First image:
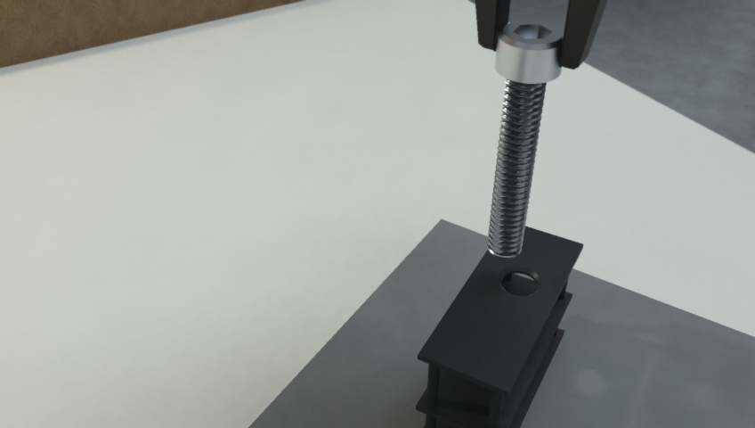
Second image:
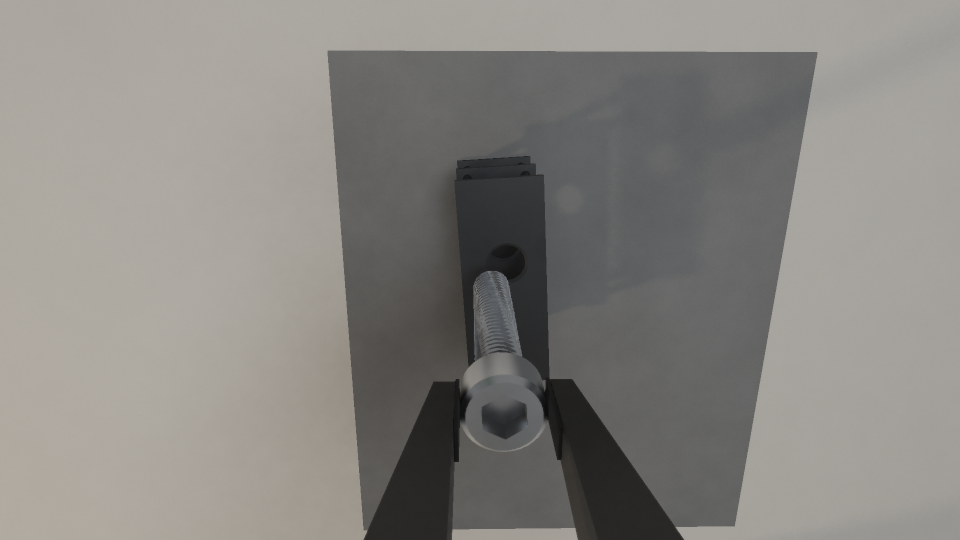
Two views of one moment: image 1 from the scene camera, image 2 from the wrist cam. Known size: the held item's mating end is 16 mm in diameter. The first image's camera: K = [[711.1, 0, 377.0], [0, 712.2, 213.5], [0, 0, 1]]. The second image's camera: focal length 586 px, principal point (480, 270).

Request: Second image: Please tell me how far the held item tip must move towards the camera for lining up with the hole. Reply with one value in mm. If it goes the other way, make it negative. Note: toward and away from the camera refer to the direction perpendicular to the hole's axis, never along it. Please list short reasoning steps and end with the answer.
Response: The second image: tip at (491, 286), hole at (507, 263)
The first image: tip at (504, 248), hole at (519, 281)
Let g be the gap along the axis, d the offset away from the second image's camera, and s the offset to the right in the second image
s ≈ -8.8 mm
In the second image it looks 8.5 mm out along the axis: 0.32 g + 0.95 d + 0.05 s = 8.5
In the first image it looks 13.5 mm out along the axis: 0.74 g - 0.66 d - 0.11 s = 13.5
Solving: g = 19.5 mm, d = 2.8 mm
Answer: 2.8
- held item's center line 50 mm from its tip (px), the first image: (516, 155)
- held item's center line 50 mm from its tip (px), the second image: (495, 334)
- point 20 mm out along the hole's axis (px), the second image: (509, 277)
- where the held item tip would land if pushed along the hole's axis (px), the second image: (489, 272)
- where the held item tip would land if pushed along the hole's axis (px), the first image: (500, 279)
